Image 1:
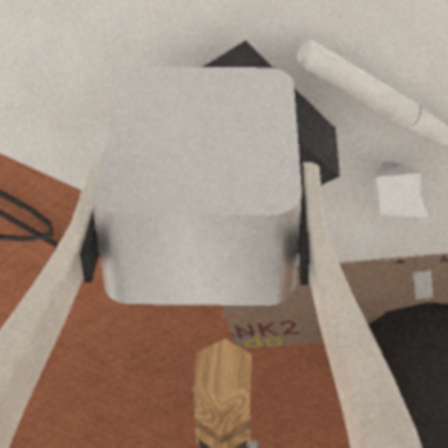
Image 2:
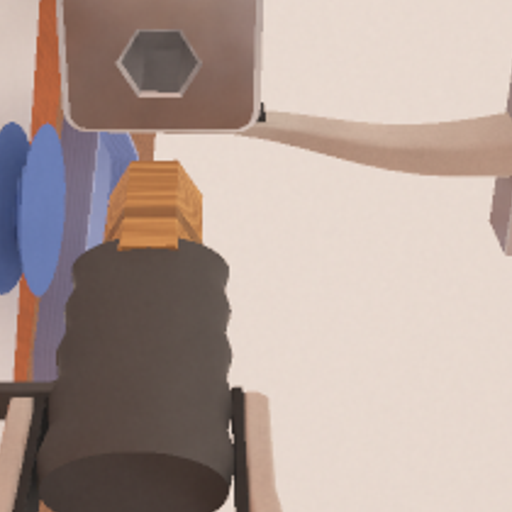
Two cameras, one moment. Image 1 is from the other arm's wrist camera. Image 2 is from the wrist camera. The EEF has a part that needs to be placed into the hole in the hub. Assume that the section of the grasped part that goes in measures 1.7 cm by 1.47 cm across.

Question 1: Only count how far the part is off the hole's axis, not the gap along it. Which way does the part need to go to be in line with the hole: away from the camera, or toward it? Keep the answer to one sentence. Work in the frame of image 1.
It needs to go away from the camera.

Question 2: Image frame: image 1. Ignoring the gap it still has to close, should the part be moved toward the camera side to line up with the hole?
No

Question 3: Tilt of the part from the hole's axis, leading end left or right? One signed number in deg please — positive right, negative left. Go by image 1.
0

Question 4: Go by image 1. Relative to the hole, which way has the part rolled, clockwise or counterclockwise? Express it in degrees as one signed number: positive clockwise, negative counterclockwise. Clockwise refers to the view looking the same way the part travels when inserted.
-1

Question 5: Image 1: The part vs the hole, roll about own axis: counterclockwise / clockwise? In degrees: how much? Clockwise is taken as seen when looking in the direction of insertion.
Counterclockwise, 1°
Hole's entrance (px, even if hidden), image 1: [211, 219]
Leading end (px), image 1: [222, 367]
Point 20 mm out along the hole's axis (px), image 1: [212, 279]
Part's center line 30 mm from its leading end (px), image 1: [224, 432]
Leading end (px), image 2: [156, 193]
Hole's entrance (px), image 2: [159, 63]
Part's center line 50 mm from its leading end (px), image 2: [142, 379]
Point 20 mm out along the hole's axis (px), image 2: [155, 103]
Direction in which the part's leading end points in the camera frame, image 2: [0.01, -0.46, 0.89]
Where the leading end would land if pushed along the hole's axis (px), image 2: [165, 72]
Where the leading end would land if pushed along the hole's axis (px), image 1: [220, 224]
